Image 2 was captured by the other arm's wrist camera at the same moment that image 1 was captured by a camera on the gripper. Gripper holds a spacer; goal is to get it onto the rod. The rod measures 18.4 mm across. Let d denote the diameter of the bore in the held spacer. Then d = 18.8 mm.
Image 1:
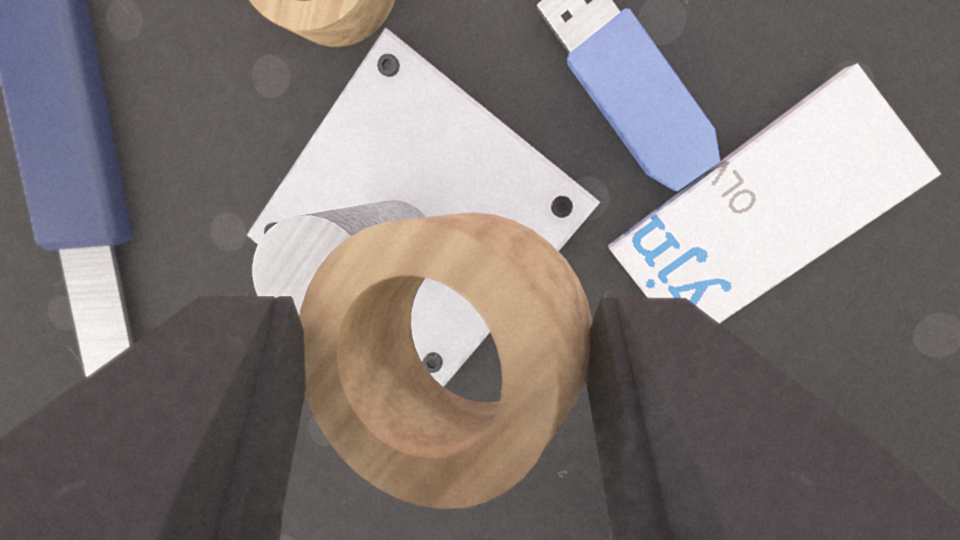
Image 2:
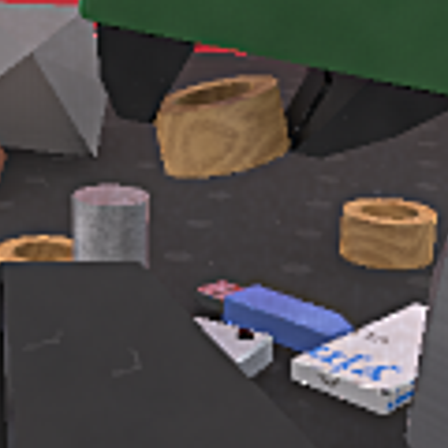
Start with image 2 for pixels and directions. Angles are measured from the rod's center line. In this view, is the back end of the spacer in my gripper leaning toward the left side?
Yes

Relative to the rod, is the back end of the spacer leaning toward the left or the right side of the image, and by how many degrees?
Toward the left side, 14 degrees

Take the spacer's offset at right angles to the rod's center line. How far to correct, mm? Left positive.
27.3 mm

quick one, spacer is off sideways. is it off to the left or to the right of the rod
to the right
